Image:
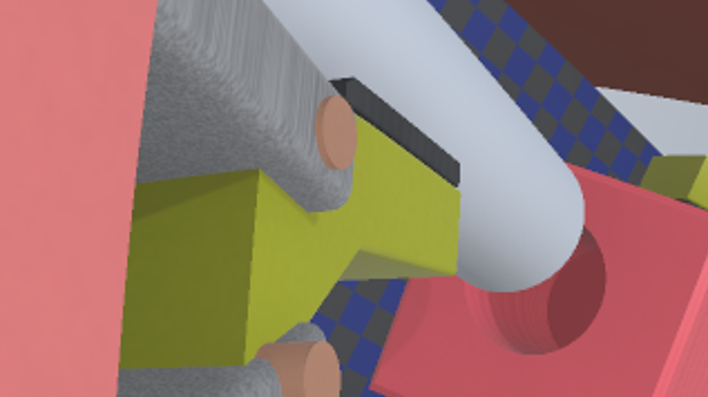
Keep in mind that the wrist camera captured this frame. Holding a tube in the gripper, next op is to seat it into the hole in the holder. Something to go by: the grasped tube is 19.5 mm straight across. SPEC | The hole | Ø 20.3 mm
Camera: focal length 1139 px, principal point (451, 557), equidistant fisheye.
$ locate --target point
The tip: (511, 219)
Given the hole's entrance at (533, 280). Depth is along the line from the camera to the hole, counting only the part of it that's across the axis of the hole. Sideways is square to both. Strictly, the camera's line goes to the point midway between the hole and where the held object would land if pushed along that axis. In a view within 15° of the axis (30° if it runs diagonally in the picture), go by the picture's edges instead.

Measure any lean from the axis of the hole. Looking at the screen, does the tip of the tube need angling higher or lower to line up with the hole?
Higher
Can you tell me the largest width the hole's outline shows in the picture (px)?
149 px
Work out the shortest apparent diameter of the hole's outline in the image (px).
139 px
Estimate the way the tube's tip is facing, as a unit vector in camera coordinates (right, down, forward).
[0.36, 0.02, 0.93]
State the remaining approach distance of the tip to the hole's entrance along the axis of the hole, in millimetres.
11.5 mm
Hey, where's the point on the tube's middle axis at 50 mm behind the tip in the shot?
(327, 57)
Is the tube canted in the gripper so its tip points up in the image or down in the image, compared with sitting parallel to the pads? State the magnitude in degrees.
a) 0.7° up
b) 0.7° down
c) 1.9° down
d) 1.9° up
c
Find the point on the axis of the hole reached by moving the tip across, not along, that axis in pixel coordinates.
(502, 268)
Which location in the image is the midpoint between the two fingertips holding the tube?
(350, 71)
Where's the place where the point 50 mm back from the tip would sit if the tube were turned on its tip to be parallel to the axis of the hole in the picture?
(299, 119)
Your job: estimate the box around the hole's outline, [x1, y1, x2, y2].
[464, 207, 606, 354]
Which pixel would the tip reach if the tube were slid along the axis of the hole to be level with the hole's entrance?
(542, 235)
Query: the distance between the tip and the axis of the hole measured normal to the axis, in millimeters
6.3 mm
